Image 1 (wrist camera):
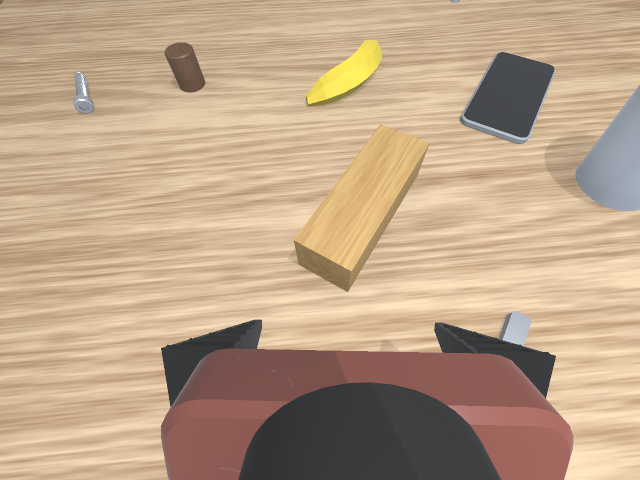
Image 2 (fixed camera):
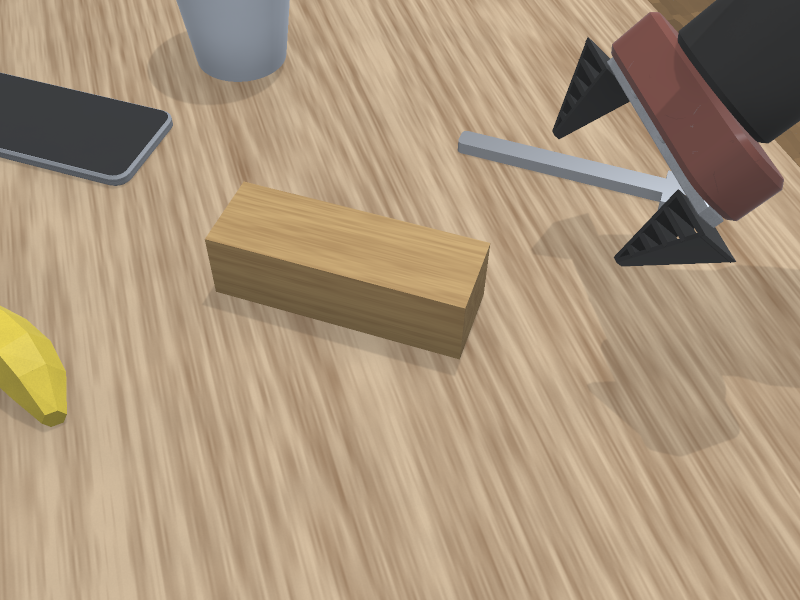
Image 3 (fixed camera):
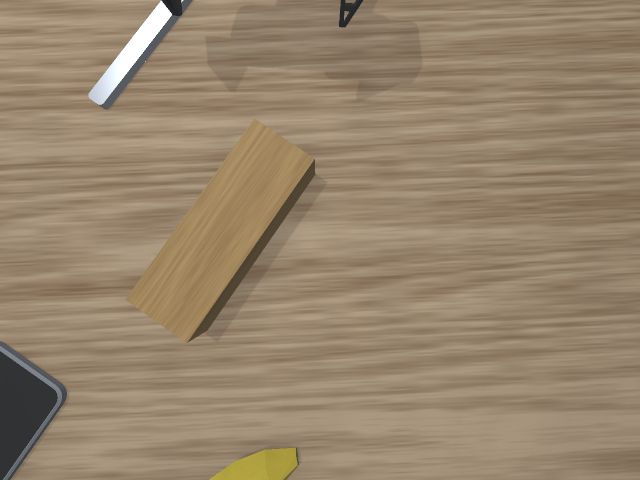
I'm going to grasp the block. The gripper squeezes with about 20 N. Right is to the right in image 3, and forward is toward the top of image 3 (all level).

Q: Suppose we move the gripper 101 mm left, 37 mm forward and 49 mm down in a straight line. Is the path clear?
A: Yes
